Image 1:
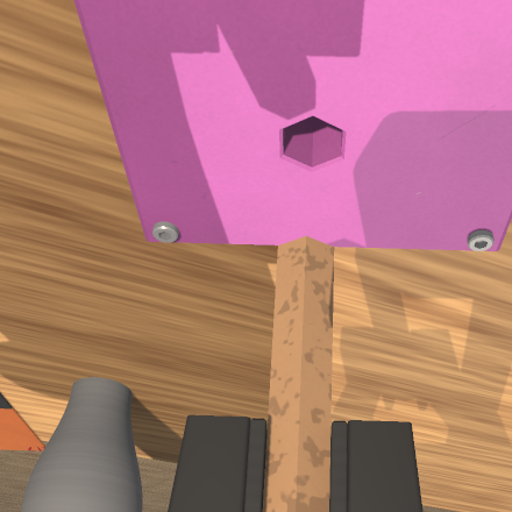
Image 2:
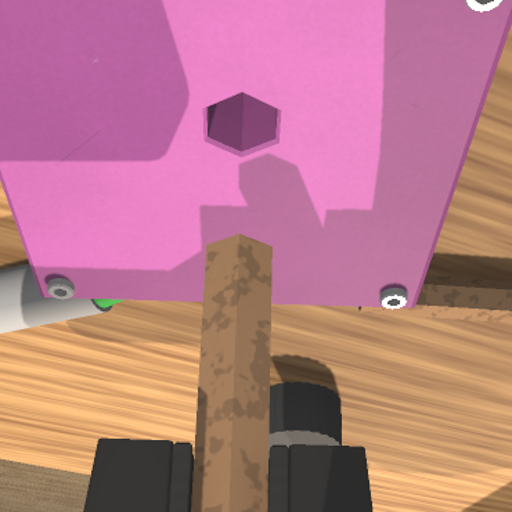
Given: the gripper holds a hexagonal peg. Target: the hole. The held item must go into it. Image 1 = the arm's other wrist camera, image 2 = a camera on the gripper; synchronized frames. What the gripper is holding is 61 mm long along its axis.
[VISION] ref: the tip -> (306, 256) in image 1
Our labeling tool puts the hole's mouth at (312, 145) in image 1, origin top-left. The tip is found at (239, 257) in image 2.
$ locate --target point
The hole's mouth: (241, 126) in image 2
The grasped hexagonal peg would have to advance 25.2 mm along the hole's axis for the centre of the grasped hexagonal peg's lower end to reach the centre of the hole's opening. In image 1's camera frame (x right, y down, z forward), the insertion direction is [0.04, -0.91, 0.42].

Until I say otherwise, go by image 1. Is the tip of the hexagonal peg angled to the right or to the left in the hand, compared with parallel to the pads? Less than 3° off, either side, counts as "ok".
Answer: ok
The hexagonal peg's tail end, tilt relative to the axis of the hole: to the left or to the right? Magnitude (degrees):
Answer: 0°
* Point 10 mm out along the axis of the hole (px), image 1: (310, 187)
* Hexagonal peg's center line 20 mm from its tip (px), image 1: (302, 358)
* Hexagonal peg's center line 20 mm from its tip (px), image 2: (234, 377)
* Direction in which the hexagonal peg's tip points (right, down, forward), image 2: [0.04, -0.91, 0.42]
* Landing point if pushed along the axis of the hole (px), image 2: (244, 126)
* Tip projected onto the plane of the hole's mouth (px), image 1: (310, 145)
